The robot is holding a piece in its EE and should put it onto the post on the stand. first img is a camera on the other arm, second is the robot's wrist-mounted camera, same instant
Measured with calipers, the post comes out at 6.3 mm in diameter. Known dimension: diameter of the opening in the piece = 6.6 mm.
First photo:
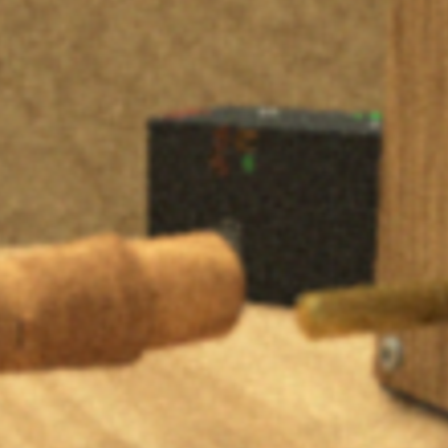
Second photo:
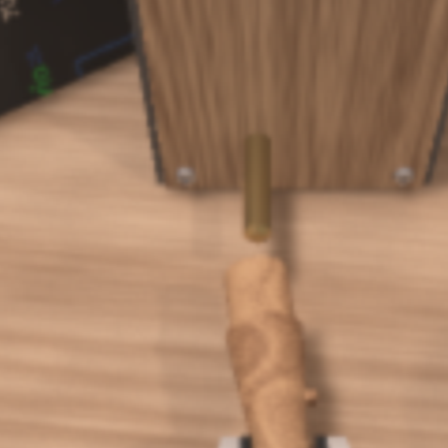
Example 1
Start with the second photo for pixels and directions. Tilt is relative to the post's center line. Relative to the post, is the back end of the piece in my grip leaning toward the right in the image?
Yes
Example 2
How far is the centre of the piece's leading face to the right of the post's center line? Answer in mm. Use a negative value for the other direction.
-0.3
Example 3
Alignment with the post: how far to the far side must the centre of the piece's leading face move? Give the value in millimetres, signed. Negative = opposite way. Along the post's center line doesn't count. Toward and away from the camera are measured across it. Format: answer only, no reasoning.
5.4
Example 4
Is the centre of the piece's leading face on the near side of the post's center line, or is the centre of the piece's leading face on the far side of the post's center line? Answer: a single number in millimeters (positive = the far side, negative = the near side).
-5.4
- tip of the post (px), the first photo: [302, 318]
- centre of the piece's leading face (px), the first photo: [213, 286]
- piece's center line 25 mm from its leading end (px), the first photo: [33, 313]
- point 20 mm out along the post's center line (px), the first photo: [164, 336]
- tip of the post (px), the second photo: [257, 238]
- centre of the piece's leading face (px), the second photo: [255, 273]
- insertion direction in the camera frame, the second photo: [0.00, -0.87, 0.49]
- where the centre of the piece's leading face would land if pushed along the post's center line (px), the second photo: [255, 222]
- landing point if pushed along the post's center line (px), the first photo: [302, 276]
